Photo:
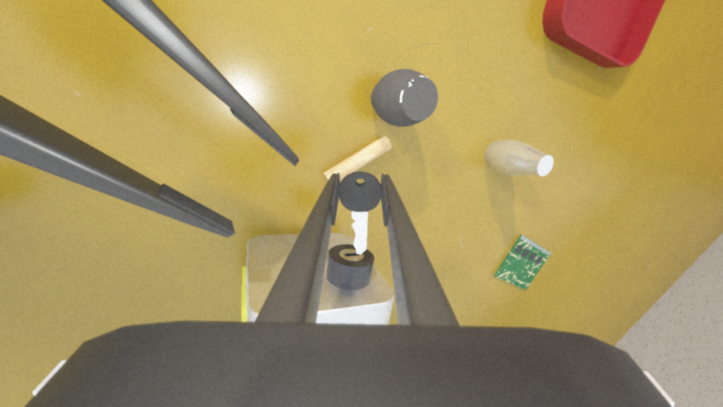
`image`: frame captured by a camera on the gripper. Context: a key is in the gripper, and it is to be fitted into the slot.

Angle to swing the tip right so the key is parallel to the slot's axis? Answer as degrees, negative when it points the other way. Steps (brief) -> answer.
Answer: Tip at (358, 252)
30 mm back along its center line: (359, 199)
If it were straight, that would be at (367, 195)
The difference has a component of 7.0 px left
At about 2.18 px/mm, that's 7.0 / 2.18 = 3.2 mm
Its rear end leans asin(3.2 / 30) = 6° that way, so its tip points right
=> -6
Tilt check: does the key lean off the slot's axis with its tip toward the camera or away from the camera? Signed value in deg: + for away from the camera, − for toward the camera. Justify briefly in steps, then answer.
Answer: Tip at (358, 252)
30 mm back along its center line: (359, 199)
If it were straight, that would be at (367, 195)
The difference has a component of 3.9 px toward the camera
At about 0.61 px/mm, that's 3.9 / 0.61 = 6.4 mm
Its rear end leans asin(6.4 / 30) = 12° that way, so its tip points away from the camera
=> 12
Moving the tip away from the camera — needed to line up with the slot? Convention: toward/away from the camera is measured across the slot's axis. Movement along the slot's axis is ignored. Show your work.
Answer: Tip at (358, 252), slot at (351, 254)
Gap along the axis ≈ 7.2 mm
Pushed straight in, it lands at (356, 264)
Its miss has a component of 9.2 px toward the camera
Scale that way ≈ 0.93 px/mm
Offset = 9.2 / 0.93 = 9.9 mm
=> yes
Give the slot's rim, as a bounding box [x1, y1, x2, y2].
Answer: [343, 252, 359, 256]
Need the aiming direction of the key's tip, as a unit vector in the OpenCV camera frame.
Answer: [-0.02, 0.87, 0.50]
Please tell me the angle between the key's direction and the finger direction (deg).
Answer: 90
